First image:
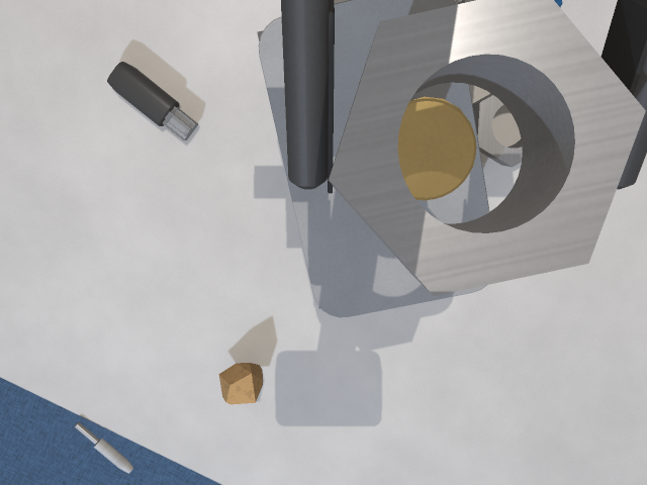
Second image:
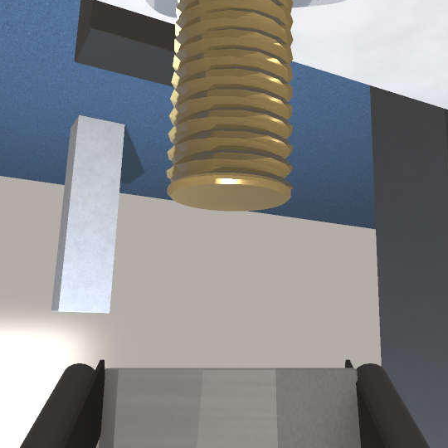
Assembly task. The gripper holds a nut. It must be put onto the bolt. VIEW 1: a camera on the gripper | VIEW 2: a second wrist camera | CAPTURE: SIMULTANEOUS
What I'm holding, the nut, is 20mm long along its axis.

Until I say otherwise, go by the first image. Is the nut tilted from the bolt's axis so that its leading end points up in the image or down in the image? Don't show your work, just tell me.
down
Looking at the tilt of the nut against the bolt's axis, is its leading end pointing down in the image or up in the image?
down
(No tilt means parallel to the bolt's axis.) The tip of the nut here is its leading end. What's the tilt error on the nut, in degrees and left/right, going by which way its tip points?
2° left
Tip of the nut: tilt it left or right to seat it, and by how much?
Right by 2°
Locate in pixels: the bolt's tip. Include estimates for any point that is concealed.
[426, 150]
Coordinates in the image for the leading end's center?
[452, 154]
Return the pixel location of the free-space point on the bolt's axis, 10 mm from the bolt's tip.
[433, 151]
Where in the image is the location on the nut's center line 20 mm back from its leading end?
[485, 145]
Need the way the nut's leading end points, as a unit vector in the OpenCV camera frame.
[0.00, -0.10, 1.00]
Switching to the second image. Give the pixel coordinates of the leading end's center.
[224, 368]
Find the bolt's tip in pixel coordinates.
[228, 198]
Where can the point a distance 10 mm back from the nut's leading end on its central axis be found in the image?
[224, 431]
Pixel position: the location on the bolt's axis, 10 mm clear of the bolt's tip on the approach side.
[227, 252]
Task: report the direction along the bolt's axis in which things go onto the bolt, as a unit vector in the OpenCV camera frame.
[0.03, -0.97, 0.23]
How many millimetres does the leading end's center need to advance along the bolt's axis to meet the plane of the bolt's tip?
30.1 mm
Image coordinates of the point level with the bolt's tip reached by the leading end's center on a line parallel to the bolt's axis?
[228, 198]
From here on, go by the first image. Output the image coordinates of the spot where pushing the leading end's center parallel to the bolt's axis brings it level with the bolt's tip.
[426, 149]
